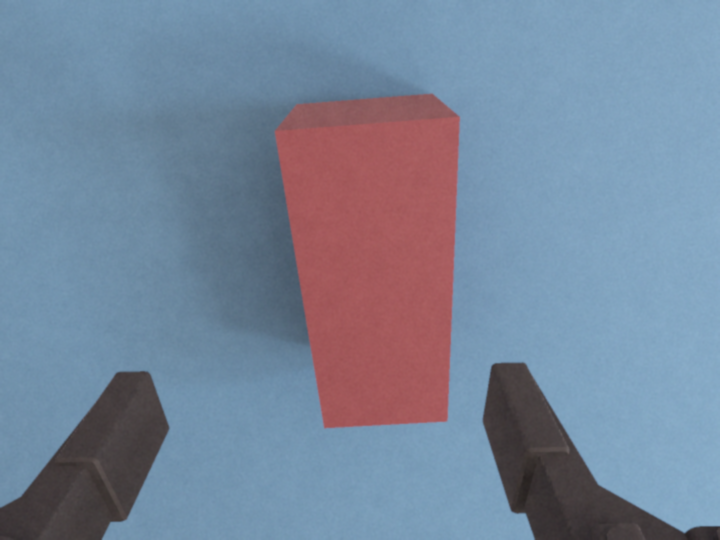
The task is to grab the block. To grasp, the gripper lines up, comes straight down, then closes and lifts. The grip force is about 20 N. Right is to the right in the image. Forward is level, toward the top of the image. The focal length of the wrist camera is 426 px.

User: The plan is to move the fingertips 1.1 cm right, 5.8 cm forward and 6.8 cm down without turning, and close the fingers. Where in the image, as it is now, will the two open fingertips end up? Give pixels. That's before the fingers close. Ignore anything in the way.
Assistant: (245, 88) and (492, 81)

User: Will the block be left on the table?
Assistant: Yes.
